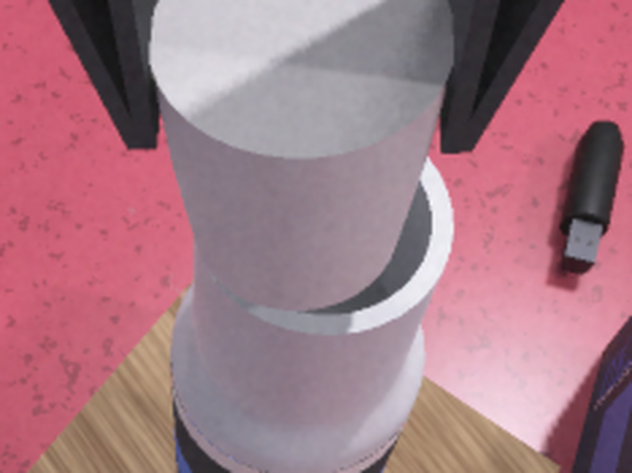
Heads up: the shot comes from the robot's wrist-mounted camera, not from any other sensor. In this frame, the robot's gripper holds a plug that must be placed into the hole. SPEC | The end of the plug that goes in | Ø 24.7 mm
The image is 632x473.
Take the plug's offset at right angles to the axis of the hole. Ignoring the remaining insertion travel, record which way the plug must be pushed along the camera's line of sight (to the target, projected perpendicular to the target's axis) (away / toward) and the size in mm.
Away, 7 mm
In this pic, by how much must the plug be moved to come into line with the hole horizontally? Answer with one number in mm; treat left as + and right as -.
-3 mm
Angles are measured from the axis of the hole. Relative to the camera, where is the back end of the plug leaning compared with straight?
Away from the camera
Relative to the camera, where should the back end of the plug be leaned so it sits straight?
Toward the camera
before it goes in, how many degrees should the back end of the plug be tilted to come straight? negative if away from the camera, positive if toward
+4°
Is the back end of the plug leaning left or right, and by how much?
Left, 4°
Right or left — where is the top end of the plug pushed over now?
It is pushed over to the left.
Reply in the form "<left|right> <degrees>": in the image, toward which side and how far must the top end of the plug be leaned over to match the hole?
right 4
